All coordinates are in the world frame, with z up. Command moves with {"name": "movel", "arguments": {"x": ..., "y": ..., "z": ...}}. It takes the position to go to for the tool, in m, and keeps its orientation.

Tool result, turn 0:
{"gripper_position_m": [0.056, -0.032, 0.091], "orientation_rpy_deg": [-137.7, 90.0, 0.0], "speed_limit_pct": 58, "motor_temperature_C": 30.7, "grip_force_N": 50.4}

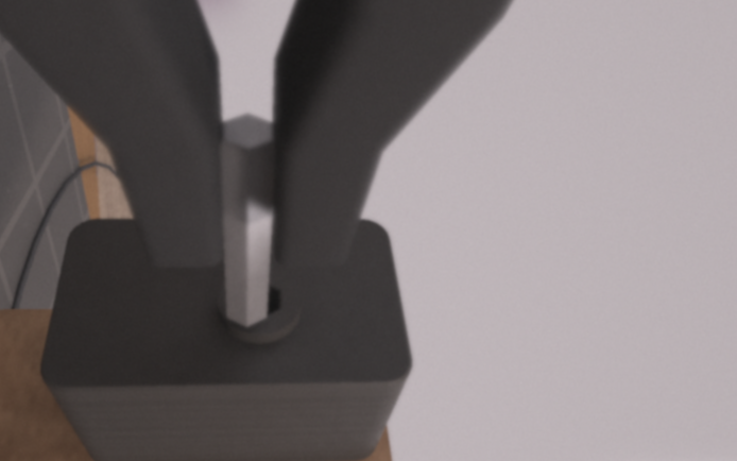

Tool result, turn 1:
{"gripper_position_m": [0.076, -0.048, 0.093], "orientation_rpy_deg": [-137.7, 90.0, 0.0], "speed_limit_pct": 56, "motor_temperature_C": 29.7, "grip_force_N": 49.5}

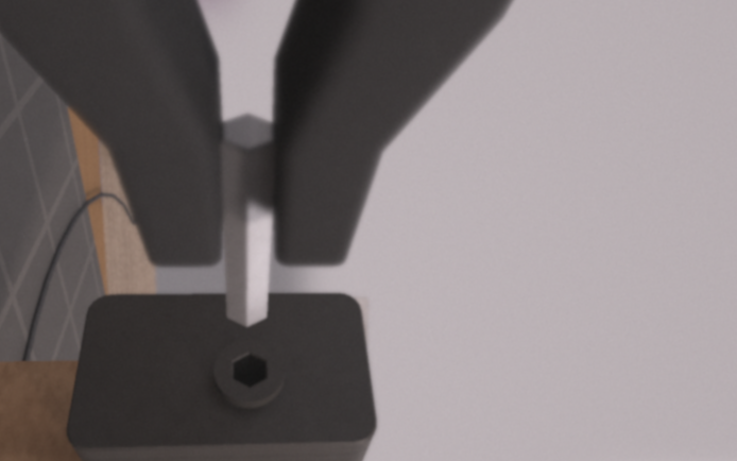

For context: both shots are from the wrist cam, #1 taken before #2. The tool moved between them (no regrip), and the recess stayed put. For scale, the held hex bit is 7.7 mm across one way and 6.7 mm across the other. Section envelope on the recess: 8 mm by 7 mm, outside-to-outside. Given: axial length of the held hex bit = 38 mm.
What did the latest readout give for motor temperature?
29.7 C

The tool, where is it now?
[0.076, -0.048, 0.093]

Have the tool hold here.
{"name": "movel", "arguments": {"x": 0.076, "y": -0.048, "z": 0.093}}

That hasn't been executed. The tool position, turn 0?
[0.056, -0.032, 0.091]
